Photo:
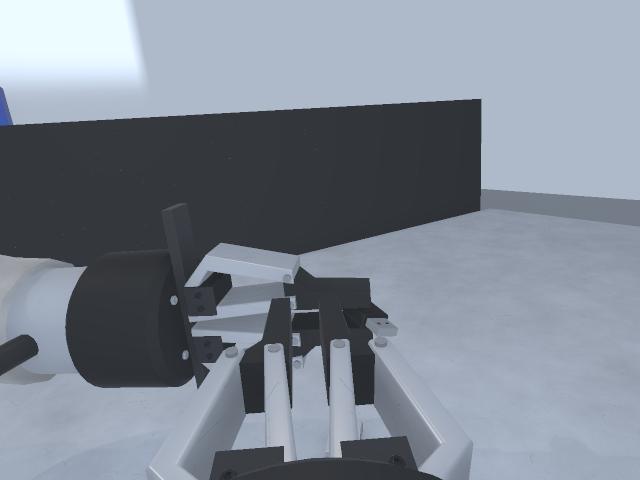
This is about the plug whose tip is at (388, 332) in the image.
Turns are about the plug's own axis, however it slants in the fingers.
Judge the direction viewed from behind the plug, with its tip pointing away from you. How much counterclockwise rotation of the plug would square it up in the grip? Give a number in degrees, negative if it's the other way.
-17
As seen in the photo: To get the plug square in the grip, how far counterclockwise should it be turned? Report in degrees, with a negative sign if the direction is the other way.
17
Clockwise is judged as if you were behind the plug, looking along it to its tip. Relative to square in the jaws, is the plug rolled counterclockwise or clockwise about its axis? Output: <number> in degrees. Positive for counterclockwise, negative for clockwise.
17
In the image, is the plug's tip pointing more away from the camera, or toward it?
toward
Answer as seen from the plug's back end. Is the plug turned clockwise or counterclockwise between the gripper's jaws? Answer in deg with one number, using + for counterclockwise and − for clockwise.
17
